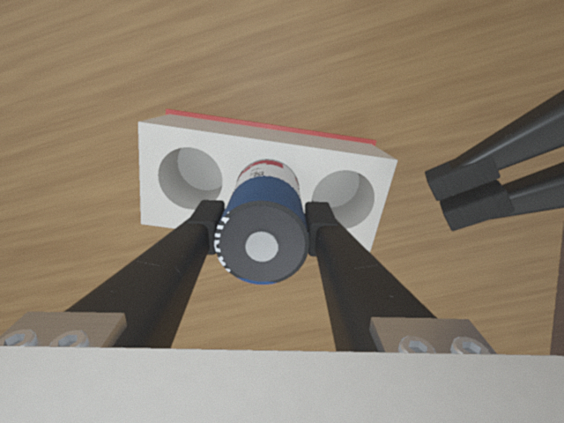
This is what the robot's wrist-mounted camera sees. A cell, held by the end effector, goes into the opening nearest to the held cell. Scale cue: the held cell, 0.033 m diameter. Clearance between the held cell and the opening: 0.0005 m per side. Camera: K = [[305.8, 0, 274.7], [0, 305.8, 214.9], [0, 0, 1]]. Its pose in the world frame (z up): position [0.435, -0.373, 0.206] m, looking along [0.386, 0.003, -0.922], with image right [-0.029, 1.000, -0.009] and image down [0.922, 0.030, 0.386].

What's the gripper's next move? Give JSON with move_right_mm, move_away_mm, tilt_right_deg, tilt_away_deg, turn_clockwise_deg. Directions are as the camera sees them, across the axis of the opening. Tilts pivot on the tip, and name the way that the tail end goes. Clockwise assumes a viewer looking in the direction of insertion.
{"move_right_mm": 0.0, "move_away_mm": 0.0, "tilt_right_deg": 0, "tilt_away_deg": 0, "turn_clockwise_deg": 0}

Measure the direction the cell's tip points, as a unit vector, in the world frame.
[0.00, 0.00, -1.00]

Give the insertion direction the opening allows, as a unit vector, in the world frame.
[0.00, 0.00, -1.00]

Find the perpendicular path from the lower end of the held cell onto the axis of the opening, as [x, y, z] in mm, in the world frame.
[0.0, 0.0, 0.0]
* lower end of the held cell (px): (267, 190)
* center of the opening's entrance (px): (267, 190)
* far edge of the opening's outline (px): (264, 219)
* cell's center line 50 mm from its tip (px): (263, 231)
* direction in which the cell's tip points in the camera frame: [0.01, -0.39, 0.92]
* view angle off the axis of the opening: 18°
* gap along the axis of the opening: 0.6 mm
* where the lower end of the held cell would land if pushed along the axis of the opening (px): (267, 190)
